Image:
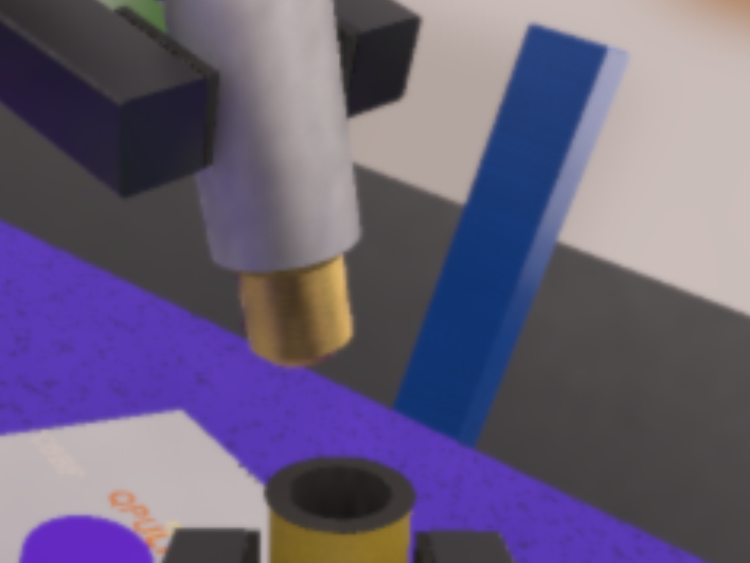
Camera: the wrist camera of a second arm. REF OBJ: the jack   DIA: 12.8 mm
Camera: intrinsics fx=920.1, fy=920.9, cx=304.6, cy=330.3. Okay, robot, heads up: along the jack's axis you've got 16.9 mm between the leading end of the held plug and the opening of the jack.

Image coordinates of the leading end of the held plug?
(302, 350)
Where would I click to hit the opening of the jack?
(339, 491)
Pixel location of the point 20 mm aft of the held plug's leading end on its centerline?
(277, 191)
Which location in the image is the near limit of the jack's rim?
(340, 519)
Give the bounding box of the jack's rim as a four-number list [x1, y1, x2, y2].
[288, 466, 392, 519]
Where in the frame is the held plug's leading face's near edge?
(302, 366)
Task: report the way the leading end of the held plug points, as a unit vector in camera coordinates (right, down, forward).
[0.14, 0.89, 0.43]
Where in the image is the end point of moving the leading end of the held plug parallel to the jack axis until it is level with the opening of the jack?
(302, 473)
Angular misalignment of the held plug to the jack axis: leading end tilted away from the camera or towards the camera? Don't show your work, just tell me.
away
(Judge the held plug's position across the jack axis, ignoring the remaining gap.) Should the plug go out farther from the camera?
No
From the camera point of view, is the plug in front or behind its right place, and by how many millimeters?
Behind, 4.4 mm
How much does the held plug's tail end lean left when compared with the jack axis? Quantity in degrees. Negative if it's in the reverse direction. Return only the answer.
8.3
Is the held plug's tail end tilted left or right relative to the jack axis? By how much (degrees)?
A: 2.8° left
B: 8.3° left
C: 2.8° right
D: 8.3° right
B
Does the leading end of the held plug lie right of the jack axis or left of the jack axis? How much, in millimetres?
4.7 mm left
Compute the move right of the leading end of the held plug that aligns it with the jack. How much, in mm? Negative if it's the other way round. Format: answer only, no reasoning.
4.7
